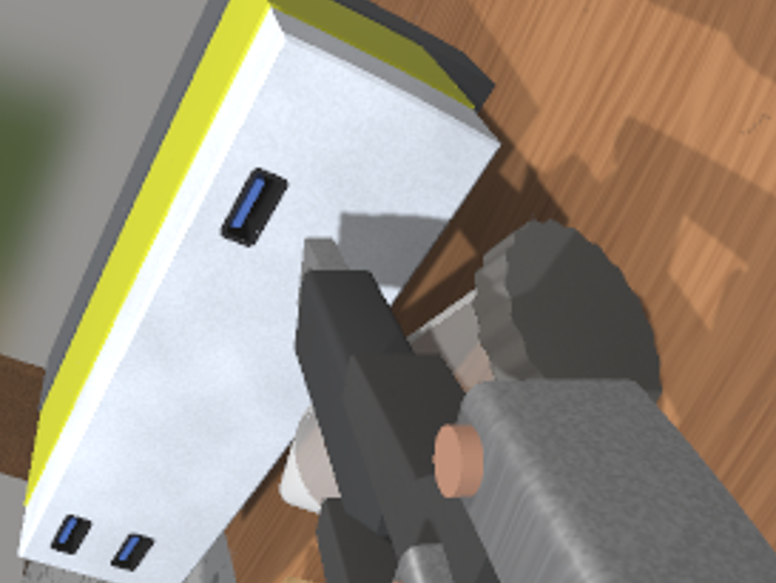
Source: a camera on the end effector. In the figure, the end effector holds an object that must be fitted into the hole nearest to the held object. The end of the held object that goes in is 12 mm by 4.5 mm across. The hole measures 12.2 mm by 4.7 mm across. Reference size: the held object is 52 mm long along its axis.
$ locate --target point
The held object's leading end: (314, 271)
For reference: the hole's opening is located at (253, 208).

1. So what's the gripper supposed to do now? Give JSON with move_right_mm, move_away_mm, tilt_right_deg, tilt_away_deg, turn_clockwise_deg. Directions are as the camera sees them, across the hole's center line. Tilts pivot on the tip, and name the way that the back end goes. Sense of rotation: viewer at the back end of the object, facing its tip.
{"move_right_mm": -7.4, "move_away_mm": -6.7, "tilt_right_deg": -5, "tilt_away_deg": 3, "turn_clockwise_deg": 22}
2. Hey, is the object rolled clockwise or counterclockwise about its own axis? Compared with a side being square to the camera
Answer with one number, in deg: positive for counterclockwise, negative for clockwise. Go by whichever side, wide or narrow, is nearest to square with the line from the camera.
-27.4
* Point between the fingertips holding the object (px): (374, 451)
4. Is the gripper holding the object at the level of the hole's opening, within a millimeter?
No
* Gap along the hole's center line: 12 mm
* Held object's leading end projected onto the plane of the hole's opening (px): (304, 233)
